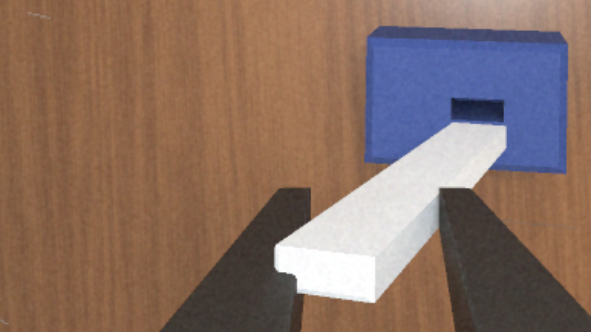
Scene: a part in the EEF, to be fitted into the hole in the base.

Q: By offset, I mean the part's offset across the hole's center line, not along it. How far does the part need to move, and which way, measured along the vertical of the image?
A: 3.7 mm toward the top
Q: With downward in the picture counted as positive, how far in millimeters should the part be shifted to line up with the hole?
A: -3.7 mm
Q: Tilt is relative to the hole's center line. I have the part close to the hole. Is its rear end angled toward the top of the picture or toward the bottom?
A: Top
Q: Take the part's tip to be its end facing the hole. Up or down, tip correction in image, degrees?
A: Up 4°
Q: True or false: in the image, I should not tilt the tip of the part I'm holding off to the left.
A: False
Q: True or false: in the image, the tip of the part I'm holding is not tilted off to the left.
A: True
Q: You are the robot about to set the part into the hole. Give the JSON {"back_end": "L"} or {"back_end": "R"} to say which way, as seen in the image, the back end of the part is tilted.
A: {"back_end": "L"}
